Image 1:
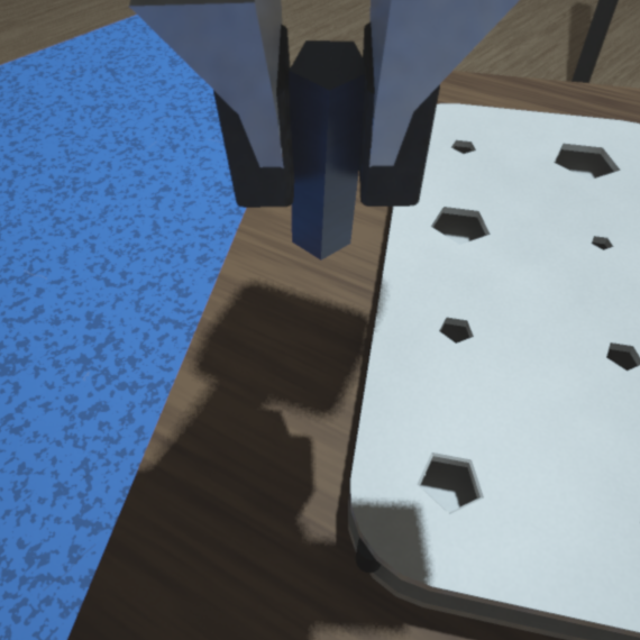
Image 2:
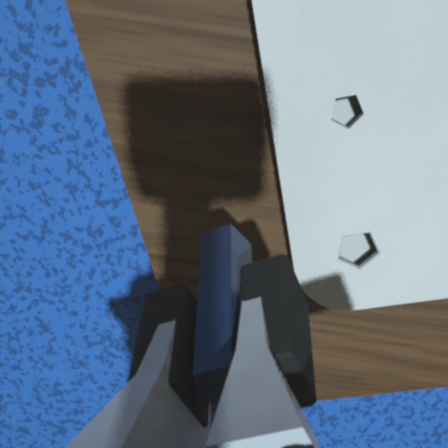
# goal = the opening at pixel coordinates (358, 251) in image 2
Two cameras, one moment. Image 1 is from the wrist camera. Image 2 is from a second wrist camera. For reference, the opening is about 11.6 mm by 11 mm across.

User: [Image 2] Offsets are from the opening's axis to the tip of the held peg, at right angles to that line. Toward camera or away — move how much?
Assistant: 22 mm away from the camera.
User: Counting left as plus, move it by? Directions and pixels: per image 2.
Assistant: -33 mm
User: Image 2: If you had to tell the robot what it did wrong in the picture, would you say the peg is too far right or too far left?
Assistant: I'd say it's too far left.
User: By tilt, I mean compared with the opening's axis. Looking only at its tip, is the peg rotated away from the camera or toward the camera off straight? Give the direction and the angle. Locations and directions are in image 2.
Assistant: Toward the camera, 10.5°
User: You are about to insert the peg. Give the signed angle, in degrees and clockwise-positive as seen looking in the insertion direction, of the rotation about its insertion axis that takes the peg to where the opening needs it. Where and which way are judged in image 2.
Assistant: +9.9°
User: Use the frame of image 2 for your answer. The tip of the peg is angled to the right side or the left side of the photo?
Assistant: It is angled to the left side.
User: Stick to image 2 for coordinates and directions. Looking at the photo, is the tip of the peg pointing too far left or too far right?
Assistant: It's pointing too far left.
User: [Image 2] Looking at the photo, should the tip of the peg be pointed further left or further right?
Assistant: It should be pointed further right.
